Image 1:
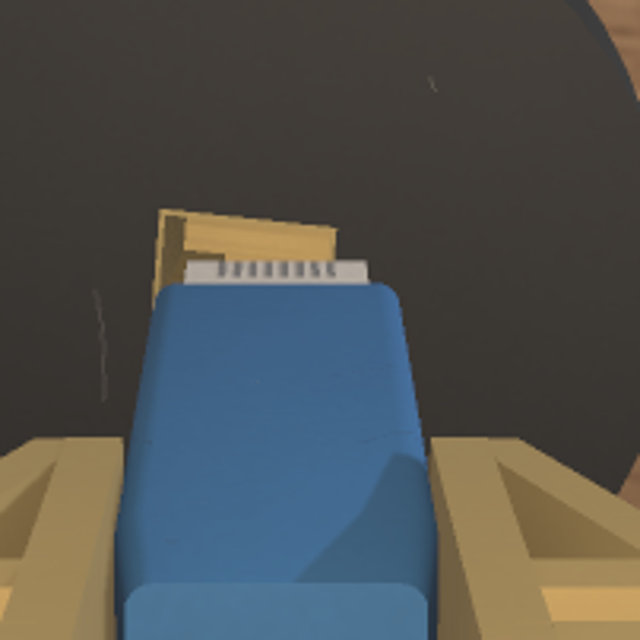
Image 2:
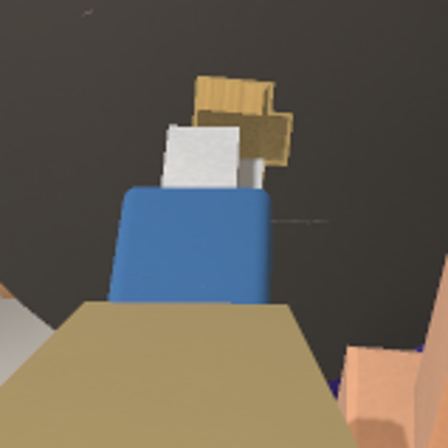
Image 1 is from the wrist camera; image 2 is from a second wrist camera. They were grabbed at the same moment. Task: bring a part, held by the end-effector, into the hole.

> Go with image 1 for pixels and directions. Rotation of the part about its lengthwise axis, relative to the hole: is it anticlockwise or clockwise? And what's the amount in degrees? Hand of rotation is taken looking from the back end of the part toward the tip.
Anticlockwise, 5°
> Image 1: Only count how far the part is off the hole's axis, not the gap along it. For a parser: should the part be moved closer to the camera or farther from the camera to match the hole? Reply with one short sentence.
It should be moved farther from the camera.
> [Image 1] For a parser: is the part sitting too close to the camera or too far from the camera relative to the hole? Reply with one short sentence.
It is too close to the camera.
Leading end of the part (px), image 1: (276, 308)
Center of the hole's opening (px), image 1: (243, 269)
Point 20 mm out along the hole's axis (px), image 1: (211, 359)
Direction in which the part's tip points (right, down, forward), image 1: [0.00, -0.23, 0.97]
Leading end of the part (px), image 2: (205, 181)
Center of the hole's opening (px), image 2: (230, 134)
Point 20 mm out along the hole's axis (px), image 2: (224, 242)
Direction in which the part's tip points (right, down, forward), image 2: [0.00, -0.56, 0.83]
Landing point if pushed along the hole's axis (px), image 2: (210, 102)
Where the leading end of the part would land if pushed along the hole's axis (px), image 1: (294, 244)
